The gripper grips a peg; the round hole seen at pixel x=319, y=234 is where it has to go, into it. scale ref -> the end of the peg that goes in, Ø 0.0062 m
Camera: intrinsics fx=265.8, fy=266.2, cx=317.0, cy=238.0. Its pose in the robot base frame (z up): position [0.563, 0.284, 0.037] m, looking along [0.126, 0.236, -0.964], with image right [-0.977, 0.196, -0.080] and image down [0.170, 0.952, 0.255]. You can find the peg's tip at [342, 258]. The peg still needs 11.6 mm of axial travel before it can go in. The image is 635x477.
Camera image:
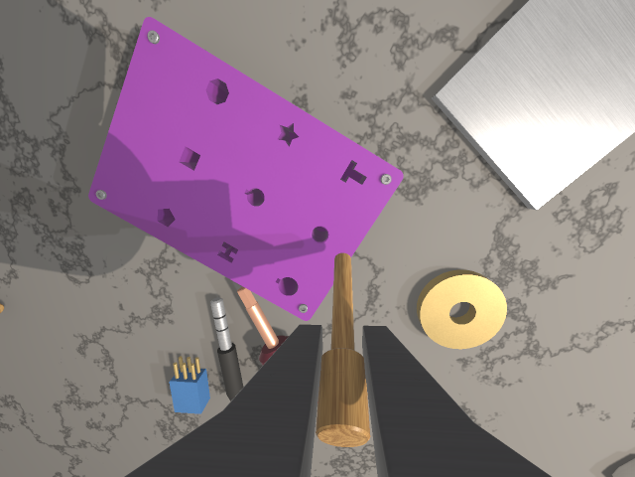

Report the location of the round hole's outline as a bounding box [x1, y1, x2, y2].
[311, 226, 327, 242]
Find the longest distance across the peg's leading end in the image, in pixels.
14 px
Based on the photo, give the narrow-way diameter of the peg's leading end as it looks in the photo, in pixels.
10 px
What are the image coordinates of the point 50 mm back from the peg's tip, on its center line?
[342, 403]
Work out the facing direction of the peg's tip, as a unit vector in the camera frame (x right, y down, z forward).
[0.08, -0.59, 0.80]
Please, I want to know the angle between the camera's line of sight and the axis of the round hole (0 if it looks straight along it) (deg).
15 degrees
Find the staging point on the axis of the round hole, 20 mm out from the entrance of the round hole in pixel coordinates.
[315, 248]
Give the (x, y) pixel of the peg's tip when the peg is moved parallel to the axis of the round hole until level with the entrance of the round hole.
[342, 249]
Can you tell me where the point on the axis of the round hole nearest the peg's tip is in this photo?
[317, 242]
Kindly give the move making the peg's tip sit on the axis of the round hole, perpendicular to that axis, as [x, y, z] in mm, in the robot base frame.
[8.2, -7.9, 0.0]
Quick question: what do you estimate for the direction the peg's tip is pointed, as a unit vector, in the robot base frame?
[-0.07, -0.36, -0.93]
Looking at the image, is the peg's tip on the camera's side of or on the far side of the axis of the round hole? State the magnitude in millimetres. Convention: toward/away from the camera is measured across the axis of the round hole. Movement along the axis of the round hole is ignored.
Far side, 5 mm
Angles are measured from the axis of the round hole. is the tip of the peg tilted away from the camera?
no
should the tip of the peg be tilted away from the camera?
yes
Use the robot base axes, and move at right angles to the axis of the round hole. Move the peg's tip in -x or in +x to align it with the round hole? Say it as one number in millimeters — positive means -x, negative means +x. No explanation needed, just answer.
-8
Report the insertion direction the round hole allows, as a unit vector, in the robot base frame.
[0.00, 0.00, -1.00]
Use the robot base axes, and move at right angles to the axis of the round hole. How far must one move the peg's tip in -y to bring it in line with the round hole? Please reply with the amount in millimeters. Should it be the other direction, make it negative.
8
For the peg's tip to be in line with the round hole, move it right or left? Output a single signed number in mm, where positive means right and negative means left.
-10
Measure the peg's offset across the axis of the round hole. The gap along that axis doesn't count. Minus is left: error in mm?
10 mm
